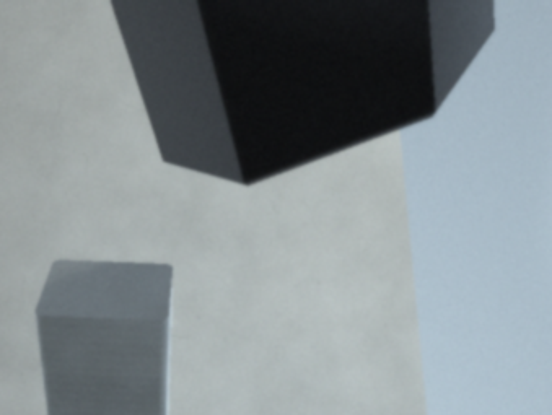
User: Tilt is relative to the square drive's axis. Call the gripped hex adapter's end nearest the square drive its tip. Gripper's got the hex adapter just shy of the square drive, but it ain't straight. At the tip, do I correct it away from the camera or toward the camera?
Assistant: Toward
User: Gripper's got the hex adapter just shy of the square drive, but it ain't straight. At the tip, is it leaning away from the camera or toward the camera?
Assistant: Away
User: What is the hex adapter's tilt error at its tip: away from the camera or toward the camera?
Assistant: The tip is off by 3° away from the camera.
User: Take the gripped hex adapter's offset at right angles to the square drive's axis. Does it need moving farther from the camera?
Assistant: No.
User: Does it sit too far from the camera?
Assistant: Yes.
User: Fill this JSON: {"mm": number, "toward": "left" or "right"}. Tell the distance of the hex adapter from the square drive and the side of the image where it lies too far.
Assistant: {"mm": 14.6, "toward": "right"}
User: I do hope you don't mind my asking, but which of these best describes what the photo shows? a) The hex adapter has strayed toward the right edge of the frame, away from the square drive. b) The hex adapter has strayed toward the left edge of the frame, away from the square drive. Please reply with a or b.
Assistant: a
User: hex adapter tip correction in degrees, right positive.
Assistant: -21
